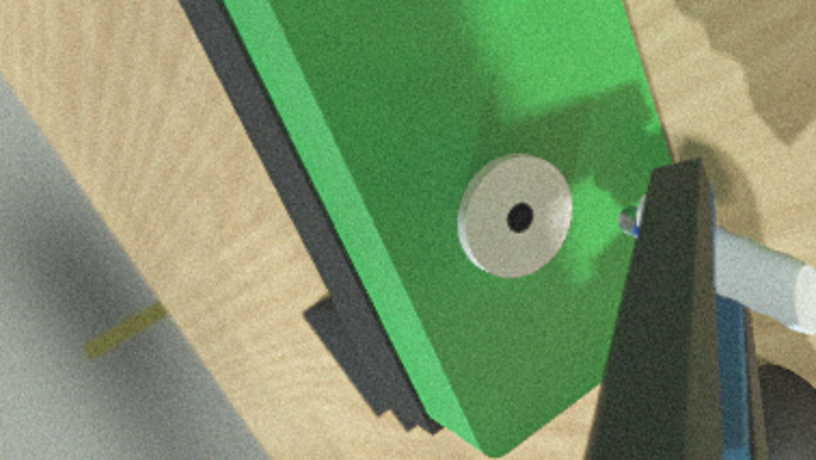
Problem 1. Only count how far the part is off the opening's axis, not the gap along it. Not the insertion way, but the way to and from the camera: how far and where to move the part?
7.2 mm closer to the camera
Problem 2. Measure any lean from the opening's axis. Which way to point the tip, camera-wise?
Away from the camera.
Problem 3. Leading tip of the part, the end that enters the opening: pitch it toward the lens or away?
Away
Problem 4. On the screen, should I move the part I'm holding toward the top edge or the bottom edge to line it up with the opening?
bottom
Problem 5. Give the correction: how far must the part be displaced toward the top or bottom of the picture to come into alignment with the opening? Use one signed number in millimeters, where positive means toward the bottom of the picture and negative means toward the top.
+5.2 mm
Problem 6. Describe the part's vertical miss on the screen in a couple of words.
Too far up
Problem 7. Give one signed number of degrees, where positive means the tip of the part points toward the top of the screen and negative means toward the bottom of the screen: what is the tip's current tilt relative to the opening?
2
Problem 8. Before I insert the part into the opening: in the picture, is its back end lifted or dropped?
Dropped
